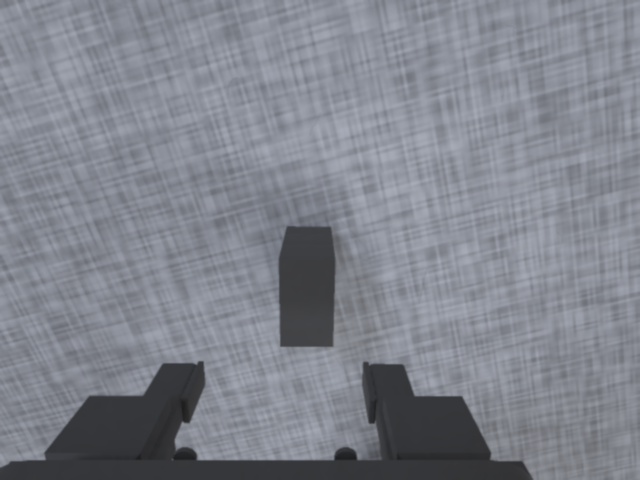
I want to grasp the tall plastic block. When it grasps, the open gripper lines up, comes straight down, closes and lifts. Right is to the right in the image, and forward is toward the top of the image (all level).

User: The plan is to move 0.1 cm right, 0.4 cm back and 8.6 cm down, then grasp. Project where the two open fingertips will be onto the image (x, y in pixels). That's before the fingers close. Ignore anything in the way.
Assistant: (247, 282) and (346, 283)

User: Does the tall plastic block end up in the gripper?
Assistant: Yes.
